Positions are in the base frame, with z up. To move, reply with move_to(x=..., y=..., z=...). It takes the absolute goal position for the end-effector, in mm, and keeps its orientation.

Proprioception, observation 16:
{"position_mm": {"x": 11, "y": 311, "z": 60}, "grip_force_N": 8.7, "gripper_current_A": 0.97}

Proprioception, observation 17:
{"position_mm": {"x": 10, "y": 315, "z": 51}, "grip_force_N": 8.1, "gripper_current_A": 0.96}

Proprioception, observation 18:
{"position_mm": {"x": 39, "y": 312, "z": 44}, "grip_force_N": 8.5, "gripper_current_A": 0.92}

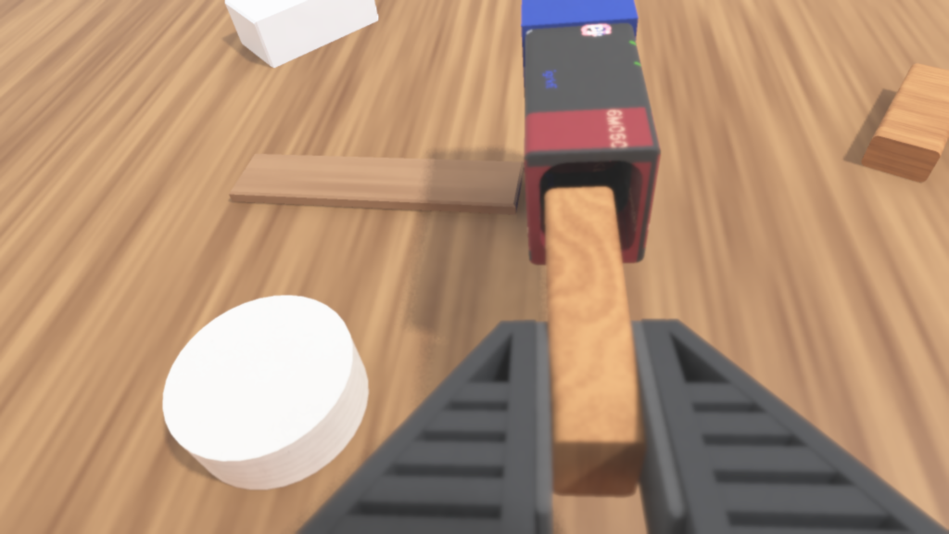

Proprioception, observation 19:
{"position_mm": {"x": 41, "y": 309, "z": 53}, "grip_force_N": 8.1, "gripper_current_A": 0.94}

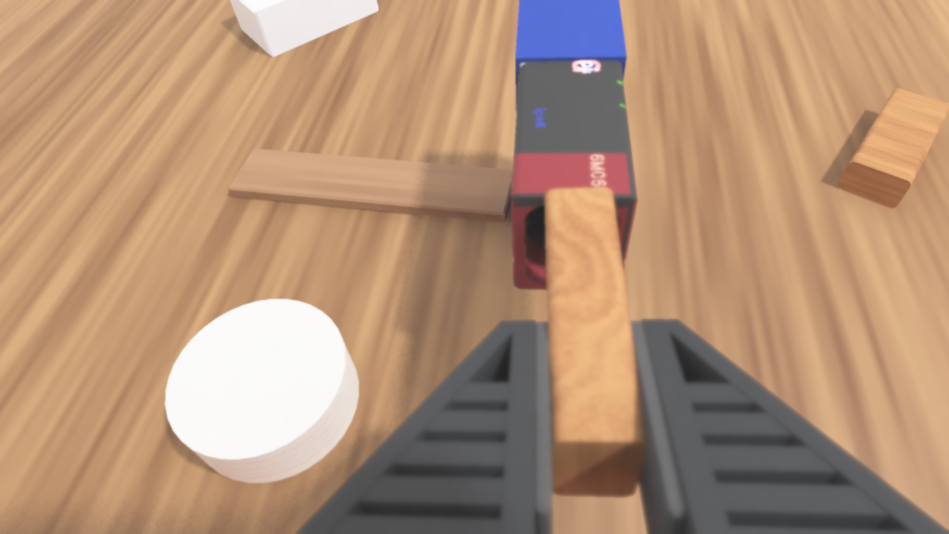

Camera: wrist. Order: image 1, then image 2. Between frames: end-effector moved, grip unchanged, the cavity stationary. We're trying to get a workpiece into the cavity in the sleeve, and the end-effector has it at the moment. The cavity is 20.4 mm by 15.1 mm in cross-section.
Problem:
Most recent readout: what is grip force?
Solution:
8.1 N
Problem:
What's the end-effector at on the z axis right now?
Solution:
53
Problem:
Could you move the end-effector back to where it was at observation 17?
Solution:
move_to(x=10, y=315, z=51)
